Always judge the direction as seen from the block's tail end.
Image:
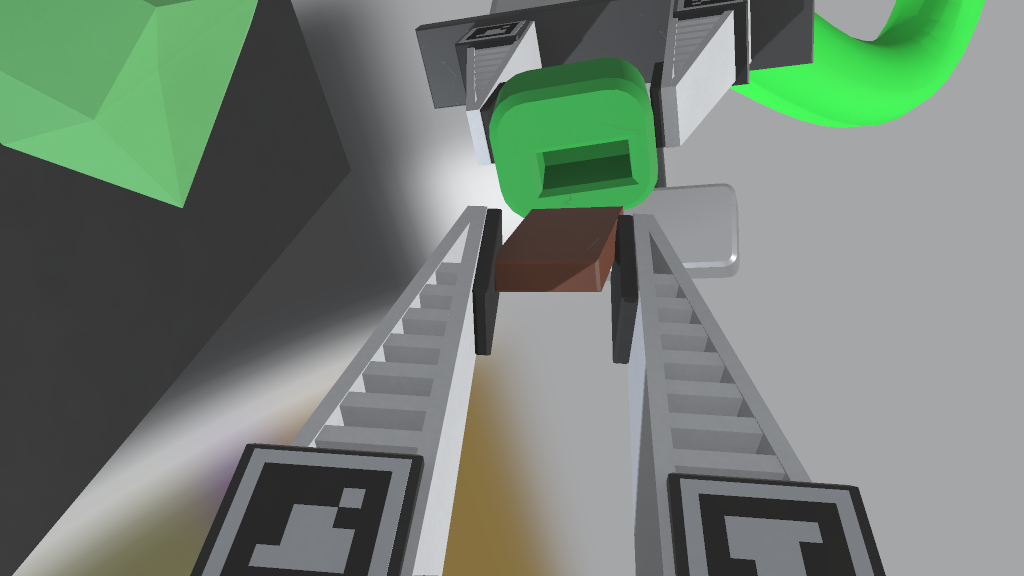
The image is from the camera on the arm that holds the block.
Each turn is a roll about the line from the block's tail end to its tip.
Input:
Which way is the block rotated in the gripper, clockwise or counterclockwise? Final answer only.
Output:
counterclockwise
